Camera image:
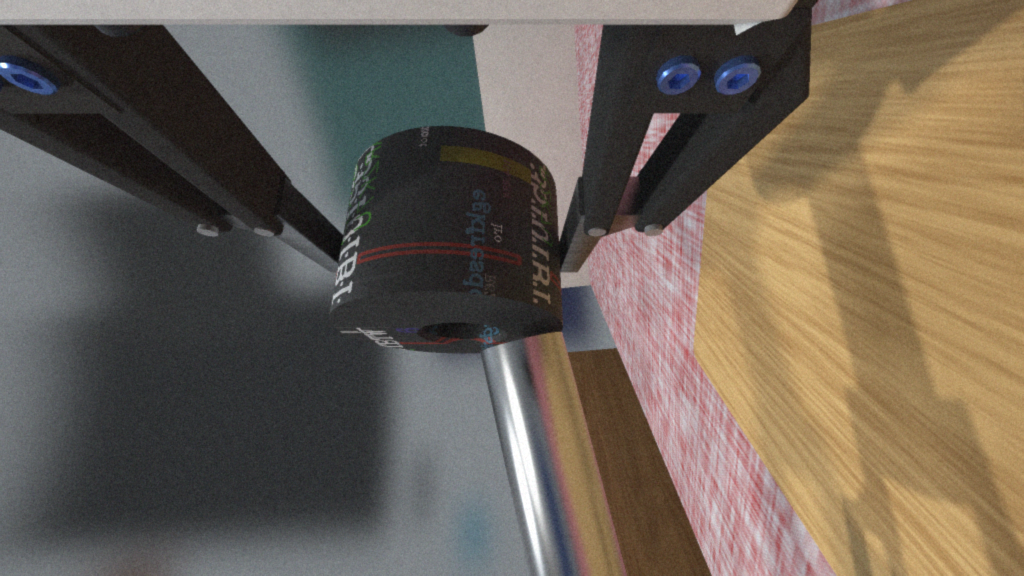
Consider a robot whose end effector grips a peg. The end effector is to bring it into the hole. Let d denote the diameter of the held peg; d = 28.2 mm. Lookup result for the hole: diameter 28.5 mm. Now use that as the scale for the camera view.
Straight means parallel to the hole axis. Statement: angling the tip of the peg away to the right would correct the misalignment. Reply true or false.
true

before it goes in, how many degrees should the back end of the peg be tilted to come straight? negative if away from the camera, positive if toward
+8°

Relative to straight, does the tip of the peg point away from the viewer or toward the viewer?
toward

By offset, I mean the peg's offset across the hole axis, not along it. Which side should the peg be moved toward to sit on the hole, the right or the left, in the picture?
left

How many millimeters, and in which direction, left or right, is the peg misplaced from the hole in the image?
20.7 mm, right

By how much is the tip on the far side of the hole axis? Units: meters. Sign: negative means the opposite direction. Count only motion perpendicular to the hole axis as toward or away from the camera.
-0.0111

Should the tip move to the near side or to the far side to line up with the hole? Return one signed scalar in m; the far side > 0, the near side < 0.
0.0111

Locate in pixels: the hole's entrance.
x=462, y=334

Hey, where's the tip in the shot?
x=521, y=342

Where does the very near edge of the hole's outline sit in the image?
x=459, y=324

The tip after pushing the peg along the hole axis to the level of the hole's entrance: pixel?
x=521, y=327
